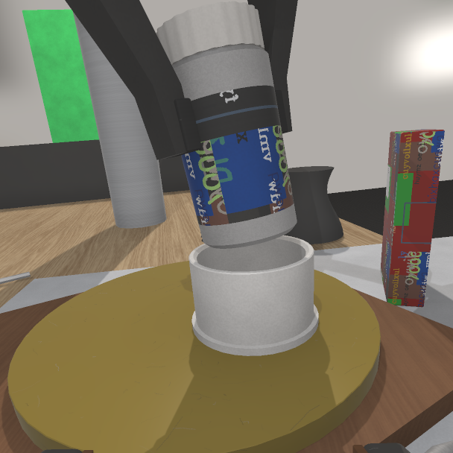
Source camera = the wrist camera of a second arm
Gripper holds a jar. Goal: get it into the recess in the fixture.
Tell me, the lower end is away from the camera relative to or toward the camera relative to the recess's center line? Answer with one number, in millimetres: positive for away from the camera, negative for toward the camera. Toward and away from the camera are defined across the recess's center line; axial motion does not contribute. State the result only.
3.2
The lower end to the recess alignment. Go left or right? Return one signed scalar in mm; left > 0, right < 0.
0.3
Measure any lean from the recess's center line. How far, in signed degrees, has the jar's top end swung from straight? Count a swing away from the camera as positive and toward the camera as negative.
+3°
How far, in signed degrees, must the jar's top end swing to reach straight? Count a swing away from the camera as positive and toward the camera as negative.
-3°
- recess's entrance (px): (250, 250)
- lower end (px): (250, 234)
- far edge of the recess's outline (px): (249, 235)
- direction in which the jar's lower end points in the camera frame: [0.22, 0.94, 0.28]
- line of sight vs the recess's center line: 72°
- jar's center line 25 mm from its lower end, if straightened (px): (246, 174)
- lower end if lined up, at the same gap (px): (249, 236)
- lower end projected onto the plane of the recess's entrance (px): (251, 247)
